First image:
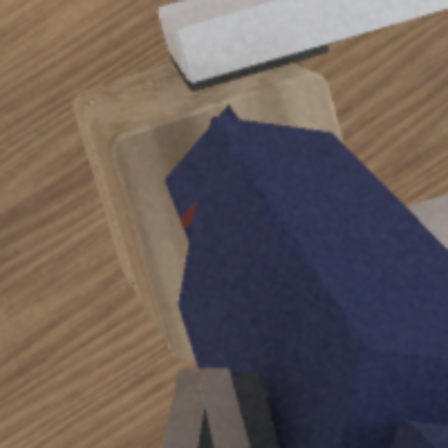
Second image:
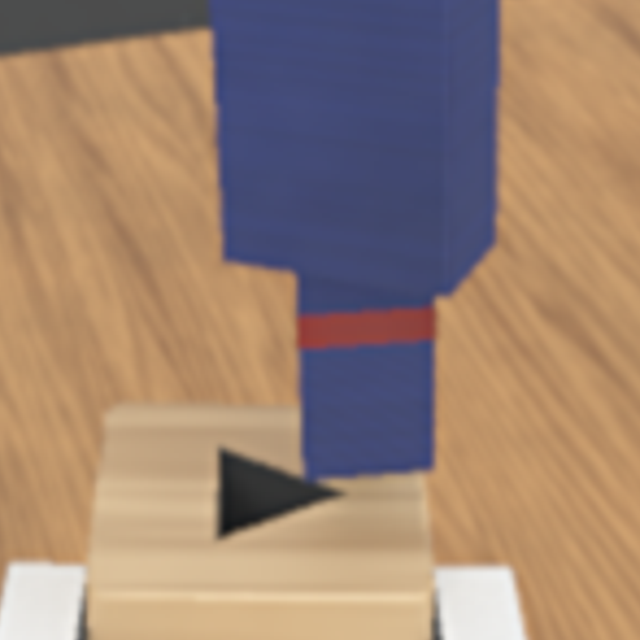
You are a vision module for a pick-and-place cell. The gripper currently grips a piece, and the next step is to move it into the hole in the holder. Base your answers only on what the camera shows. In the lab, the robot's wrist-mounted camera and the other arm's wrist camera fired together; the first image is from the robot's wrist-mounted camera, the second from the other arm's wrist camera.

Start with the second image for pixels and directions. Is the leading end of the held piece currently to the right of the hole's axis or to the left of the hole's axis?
Right

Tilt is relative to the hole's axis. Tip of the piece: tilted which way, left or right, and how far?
3° to the right

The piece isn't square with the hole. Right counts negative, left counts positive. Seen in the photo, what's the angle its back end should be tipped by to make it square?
-3°

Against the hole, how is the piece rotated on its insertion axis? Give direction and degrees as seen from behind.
Clockwise 25°

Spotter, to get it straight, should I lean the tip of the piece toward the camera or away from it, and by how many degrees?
Away from the camera, 7°

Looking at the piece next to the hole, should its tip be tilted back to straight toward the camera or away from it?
Its tip should be tilted back away from the camera.

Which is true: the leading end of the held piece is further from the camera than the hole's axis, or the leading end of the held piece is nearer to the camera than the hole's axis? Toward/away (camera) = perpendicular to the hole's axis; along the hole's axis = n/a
Further
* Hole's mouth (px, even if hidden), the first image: (250, 219)
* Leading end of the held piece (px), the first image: (217, 157)
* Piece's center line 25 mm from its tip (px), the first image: (268, 245)
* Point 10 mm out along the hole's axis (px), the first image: (280, 246)
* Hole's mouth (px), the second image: (260, 492)
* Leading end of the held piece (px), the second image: (364, 458)
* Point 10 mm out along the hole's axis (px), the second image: (261, 397)
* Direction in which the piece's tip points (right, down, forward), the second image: [0.02, 0.86, 0.51]
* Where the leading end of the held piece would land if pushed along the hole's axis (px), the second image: (363, 478)
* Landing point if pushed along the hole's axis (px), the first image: (212, 153)

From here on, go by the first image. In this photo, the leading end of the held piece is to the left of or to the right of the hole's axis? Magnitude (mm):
5 mm left

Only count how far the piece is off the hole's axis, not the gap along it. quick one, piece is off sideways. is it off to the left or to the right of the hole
to the left
